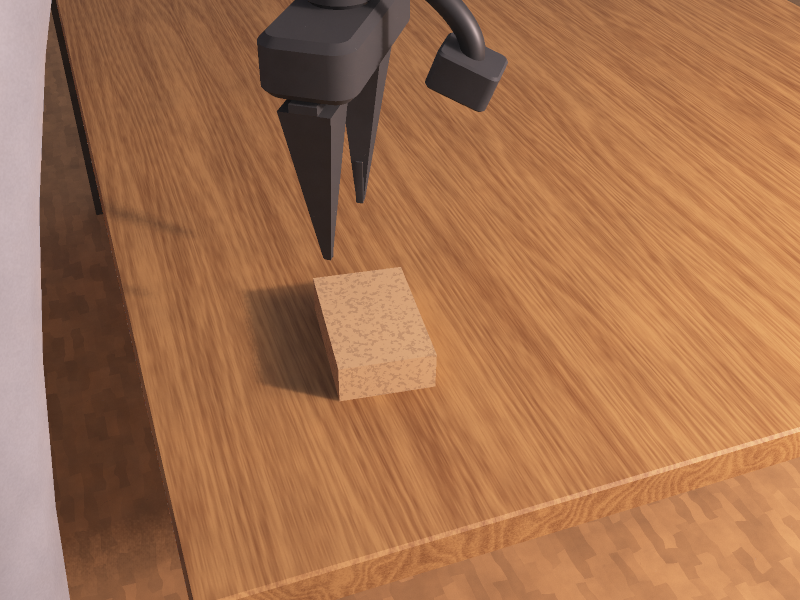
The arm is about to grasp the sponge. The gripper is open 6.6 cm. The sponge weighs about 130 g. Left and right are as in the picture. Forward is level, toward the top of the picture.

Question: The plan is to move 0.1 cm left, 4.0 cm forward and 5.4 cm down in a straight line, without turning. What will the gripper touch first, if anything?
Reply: The sponge
